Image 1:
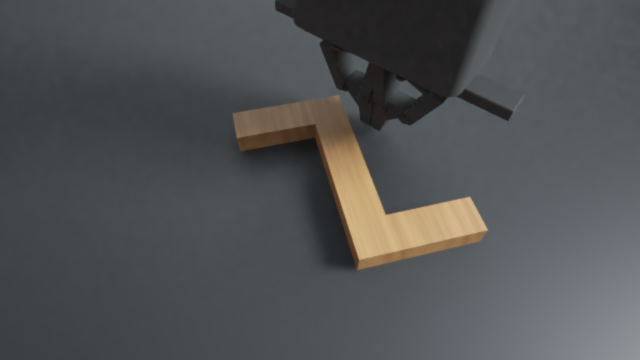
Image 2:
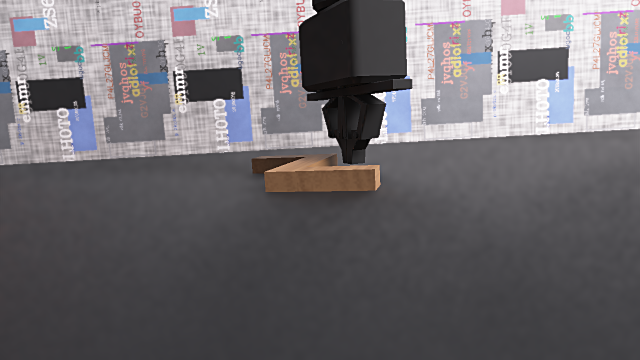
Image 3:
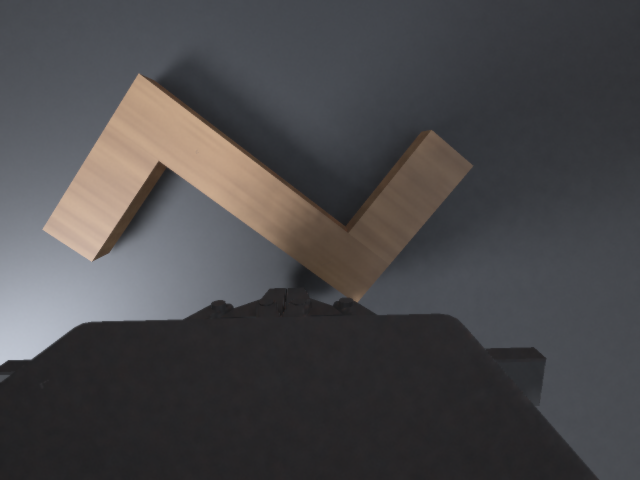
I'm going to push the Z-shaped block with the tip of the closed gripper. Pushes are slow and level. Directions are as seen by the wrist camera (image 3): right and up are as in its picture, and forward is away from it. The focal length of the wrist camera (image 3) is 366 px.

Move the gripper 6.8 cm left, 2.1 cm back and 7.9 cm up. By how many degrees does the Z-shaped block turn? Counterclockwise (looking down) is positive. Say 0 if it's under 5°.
-26
